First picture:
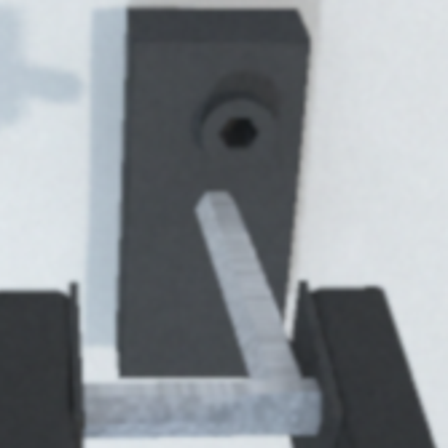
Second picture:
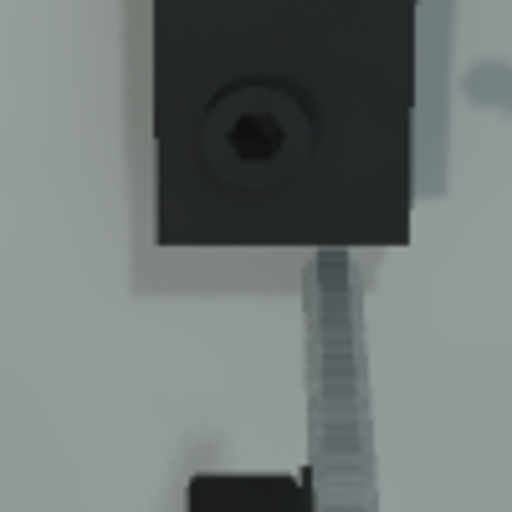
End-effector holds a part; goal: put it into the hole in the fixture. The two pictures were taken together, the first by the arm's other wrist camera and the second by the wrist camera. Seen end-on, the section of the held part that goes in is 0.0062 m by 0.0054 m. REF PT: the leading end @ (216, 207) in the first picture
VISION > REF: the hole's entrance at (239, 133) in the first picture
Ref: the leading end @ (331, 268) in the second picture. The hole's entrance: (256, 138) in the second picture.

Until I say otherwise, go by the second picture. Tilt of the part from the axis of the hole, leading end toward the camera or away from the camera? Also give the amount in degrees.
toward, 9 degrees
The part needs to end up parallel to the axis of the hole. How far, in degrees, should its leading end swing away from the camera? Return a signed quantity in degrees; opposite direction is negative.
+9
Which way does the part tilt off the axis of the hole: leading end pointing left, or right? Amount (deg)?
right, 1 degree
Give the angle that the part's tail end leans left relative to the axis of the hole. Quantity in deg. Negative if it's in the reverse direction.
+1
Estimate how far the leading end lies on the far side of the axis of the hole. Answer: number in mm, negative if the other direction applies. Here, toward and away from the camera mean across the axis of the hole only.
+3
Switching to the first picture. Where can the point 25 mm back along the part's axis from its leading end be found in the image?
(239, 270)
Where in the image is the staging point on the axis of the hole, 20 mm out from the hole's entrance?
(254, 188)
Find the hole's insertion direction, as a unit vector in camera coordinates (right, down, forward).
[0.01, -0.41, 0.91]
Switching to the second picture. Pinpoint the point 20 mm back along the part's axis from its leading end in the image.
(337, 381)
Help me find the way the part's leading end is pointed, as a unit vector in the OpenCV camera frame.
[0.00, -0.46, 0.89]
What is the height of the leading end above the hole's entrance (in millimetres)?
31 mm
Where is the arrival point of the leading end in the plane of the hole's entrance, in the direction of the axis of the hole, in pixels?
(319, 159)
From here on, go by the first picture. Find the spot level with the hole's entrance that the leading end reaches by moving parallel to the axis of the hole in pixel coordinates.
(196, 119)
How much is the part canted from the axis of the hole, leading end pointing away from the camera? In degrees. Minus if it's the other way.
+8
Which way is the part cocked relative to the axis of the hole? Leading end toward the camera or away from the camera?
away
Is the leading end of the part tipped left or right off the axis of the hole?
left
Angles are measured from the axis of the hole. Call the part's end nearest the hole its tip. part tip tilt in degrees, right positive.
-3
